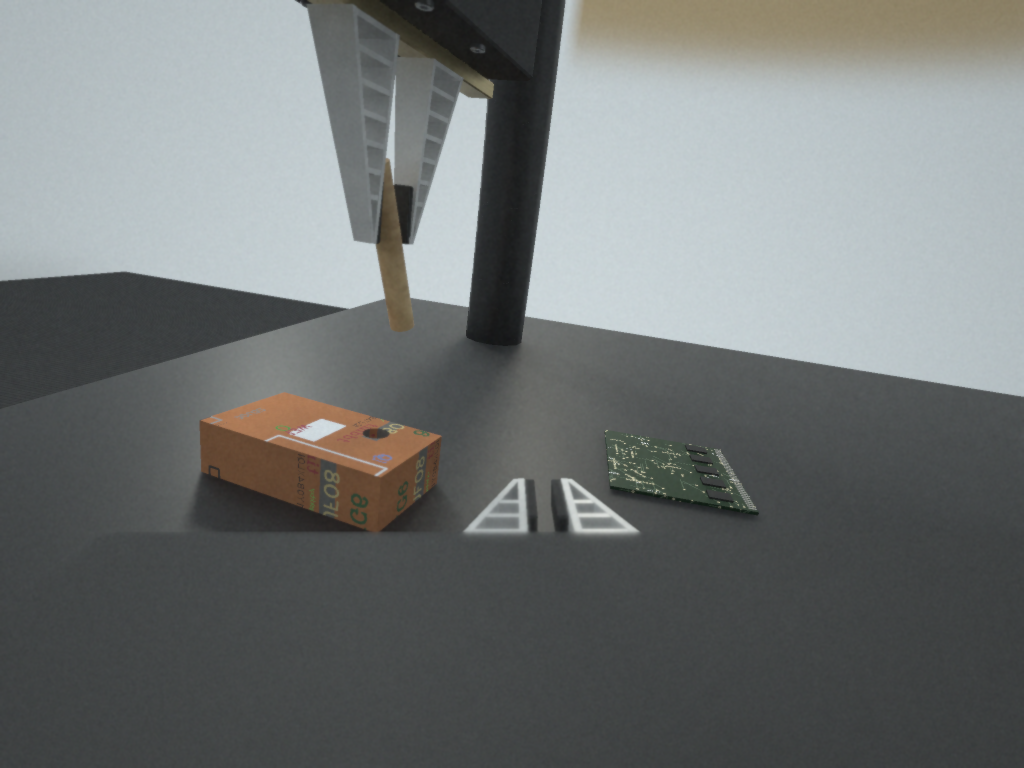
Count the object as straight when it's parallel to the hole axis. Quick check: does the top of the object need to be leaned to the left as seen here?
No.

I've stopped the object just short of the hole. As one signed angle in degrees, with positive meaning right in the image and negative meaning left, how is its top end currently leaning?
-12.0°

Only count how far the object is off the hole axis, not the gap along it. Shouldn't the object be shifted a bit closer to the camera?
No

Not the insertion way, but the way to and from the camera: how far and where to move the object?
2 mm farther from the camera

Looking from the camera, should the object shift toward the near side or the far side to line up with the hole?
Far side

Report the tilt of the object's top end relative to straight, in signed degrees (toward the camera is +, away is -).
+17.7°

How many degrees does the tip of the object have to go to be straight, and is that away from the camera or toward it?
17.7°, toward the camera

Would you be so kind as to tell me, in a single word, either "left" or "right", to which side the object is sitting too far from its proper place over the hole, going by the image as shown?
right

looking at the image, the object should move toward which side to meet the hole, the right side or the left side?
the left side
